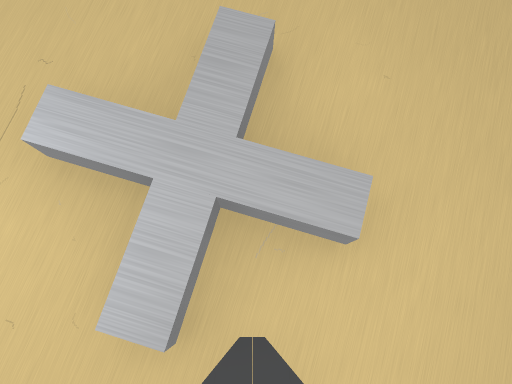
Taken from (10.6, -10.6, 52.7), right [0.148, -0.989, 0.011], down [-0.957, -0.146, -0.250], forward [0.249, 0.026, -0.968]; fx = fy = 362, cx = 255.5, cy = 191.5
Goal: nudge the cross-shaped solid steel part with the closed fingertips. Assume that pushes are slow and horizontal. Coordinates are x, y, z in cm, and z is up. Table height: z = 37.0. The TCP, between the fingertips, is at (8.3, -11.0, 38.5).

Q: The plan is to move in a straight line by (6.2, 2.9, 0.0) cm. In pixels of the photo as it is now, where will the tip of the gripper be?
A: (205, 179)

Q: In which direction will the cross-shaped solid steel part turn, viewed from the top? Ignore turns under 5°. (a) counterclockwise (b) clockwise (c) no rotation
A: c
